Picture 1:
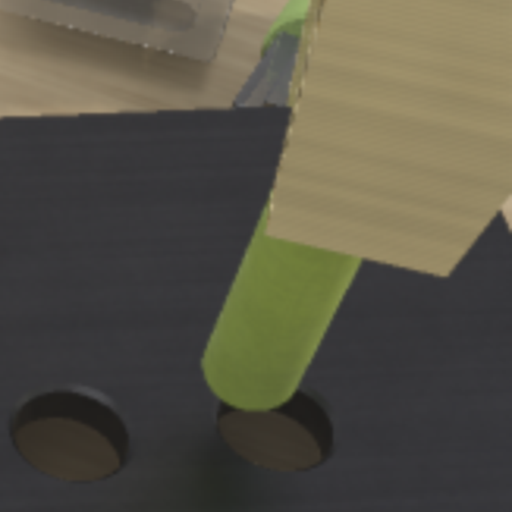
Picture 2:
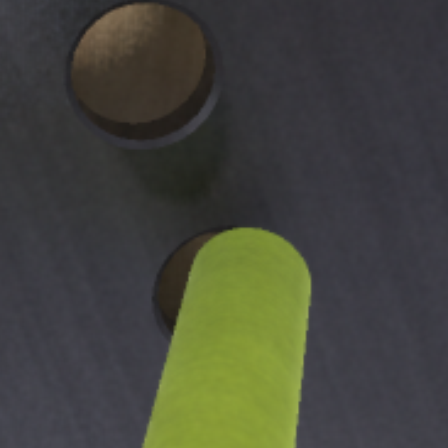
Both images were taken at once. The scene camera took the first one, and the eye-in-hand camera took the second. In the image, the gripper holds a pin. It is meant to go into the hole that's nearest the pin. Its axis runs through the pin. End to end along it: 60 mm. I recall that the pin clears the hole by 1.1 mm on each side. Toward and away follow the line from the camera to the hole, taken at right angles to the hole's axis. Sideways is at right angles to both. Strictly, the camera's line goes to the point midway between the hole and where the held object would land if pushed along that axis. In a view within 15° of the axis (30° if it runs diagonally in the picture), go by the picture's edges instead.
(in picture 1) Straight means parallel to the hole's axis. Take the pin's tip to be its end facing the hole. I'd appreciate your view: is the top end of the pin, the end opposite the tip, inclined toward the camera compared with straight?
Yes

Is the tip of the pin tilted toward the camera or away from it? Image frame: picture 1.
away
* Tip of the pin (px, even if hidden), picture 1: [248, 372]
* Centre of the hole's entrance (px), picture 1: [276, 422]
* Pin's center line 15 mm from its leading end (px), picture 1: [280, 303]
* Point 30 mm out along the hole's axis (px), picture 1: [361, 213]
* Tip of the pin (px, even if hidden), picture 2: [251, 277]
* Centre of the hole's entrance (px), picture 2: [228, 296]
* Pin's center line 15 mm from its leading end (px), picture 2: [235, 358]
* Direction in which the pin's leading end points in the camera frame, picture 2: [0.27, -0.25, 0.93]
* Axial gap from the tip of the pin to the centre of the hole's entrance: 5.5 mm
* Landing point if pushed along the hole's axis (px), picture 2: [237, 250]
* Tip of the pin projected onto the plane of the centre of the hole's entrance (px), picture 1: [235, 408]

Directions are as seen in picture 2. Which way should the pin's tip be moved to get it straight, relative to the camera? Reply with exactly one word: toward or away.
toward

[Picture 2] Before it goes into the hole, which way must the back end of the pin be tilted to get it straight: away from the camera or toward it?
The back end must be tilted 8° away from the camera.
